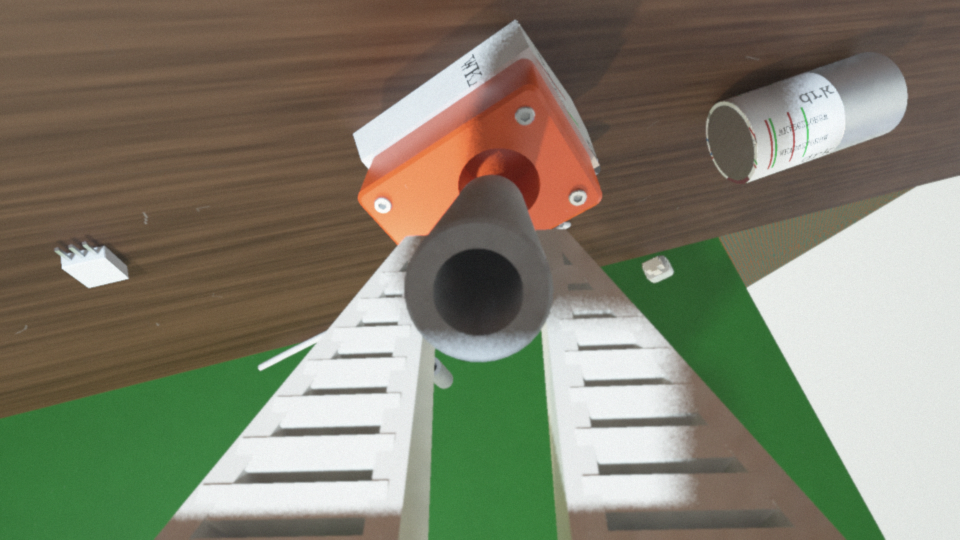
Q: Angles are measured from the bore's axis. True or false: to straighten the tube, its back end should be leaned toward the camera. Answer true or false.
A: false
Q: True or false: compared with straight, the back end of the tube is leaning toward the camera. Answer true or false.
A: true
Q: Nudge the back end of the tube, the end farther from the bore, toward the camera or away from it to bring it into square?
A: Away from it
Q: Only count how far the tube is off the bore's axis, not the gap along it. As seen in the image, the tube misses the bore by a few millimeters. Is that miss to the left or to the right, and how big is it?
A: To the left, 2 mm
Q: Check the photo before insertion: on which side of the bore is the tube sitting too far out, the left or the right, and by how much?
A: The left, 2 mm
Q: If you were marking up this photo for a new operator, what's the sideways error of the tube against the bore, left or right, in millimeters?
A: Left, 2 mm
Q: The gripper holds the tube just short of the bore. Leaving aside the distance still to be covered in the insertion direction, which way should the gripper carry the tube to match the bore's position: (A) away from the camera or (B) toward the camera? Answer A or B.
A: B
